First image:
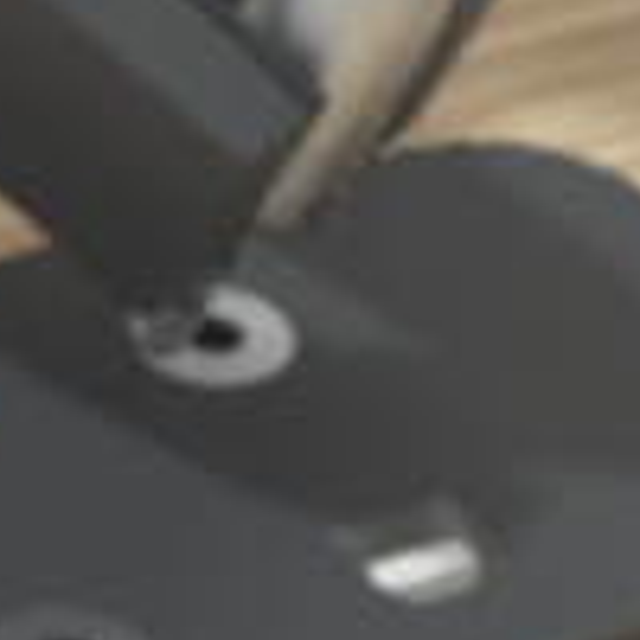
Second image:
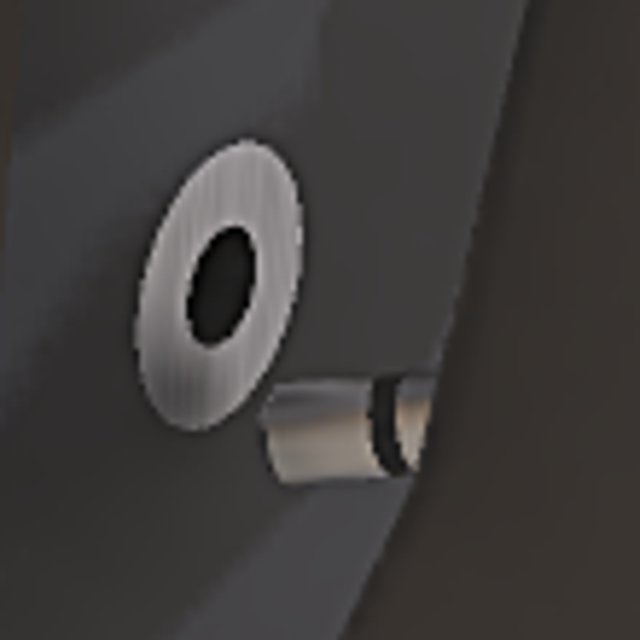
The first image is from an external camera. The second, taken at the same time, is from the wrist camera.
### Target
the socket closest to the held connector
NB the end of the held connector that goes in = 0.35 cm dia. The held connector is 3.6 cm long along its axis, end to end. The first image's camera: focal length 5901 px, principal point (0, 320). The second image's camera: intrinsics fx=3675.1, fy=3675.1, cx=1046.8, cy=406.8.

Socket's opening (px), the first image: (211, 335)
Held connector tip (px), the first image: (152, 346)
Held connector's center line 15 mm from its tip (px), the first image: (260, 155)
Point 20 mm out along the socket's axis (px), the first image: (245, 57)
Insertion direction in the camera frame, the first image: [-0.08, 0.81, 0.58]
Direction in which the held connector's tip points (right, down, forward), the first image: [-0.41, 0.74, 0.53]
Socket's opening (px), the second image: (221, 286)
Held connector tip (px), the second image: (273, 435)
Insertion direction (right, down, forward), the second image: [-0.93, -0.24, 0.29]
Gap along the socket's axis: 2 mm
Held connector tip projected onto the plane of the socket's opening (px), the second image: (230, 424)
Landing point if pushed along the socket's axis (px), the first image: (149, 369)

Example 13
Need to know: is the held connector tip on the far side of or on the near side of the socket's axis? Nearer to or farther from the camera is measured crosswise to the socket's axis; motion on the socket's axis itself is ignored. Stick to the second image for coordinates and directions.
Far side

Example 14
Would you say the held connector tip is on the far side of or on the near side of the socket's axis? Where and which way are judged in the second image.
Far side

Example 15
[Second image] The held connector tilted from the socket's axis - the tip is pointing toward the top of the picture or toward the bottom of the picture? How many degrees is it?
19° down

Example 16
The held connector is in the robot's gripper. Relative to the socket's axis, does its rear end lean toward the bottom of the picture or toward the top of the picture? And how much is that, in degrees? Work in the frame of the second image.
19° up
